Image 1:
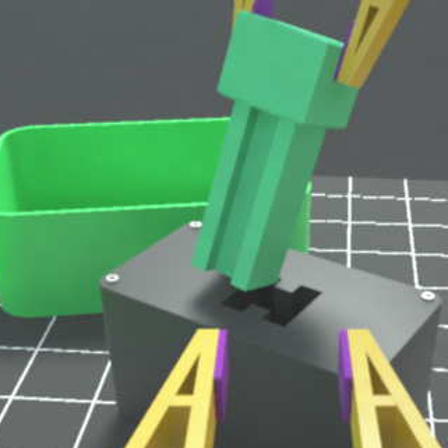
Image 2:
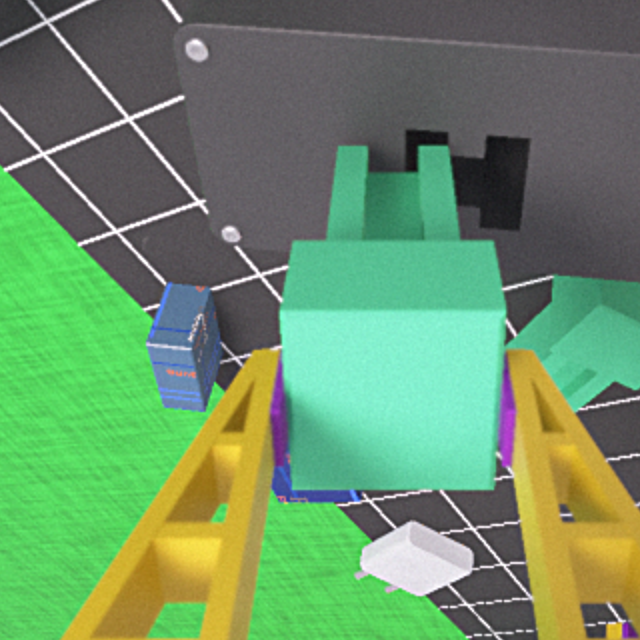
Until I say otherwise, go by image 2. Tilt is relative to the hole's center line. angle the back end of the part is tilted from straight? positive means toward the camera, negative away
+21°

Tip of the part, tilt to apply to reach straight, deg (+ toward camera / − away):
21°

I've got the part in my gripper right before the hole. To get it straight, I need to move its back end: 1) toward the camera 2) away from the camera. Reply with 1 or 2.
2

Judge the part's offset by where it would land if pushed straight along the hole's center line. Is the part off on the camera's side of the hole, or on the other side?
the other side

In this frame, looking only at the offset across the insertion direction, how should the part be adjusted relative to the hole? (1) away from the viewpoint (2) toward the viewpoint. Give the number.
2

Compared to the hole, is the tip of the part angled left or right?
Left.

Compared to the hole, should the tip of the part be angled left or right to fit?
Right.

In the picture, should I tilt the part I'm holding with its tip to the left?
No

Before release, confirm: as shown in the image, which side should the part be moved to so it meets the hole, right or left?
Right
